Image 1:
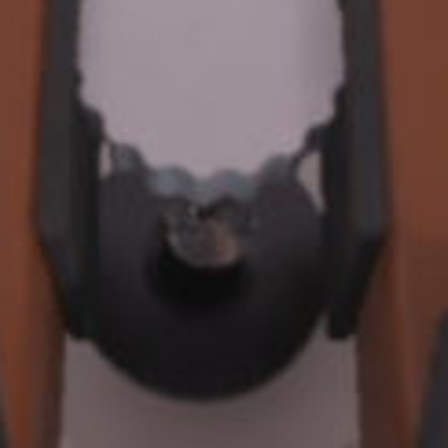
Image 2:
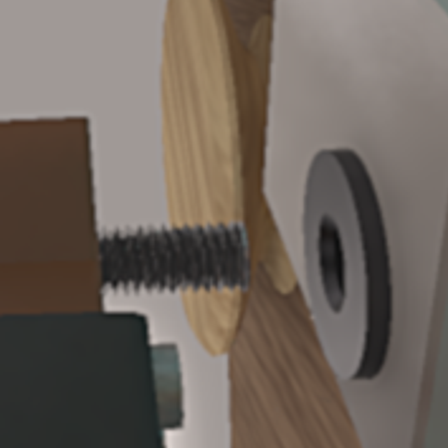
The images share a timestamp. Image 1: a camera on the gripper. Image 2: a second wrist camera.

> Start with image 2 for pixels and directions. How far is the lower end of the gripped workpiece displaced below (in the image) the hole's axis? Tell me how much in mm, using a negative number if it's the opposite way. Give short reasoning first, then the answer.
Tip at [244, 256], hole at [331, 262]
Gap along the axis ≈ 7.1 mm
Pushed straight in, it lands at [331, 252]
Its miss has a component of 9.6 px up in the image
Scale that way ≈ 12.28 px/mm
Offset = 9.6 / 12.28 = 0.8 mm
Final answer: -0.8
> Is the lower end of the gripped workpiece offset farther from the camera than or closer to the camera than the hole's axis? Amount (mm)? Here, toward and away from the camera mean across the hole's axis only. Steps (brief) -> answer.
Image 2: tip at [244, 256], hole at [331, 262]
Image 1: tip at [211, 224], hole at [200, 260]
Let g be the gap along the axis, d the offset away from image 2's camera, and s the offset downward in image 2
s ≈ -0.8 mm
In image 2 it looks 6.8 mm out along the axis: 0.97 g + 0.25 d = 6.8
In image 1 it looks 0.5 mm across the axis (right is positive): -0.97 d - 0.26 s = 0.5
Solving: g = 7.1 mm, d = -0.3 mm
Final answer: closer, 0.3 mm
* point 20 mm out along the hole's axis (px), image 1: [207, 178]
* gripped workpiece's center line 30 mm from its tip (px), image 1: [211, 63]
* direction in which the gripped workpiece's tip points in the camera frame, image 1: [0.00, 0.50, 0.86]
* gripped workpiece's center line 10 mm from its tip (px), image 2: [123, 260]
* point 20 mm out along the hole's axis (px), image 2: [89, 271]
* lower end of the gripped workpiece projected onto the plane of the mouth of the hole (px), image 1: [208, 251]
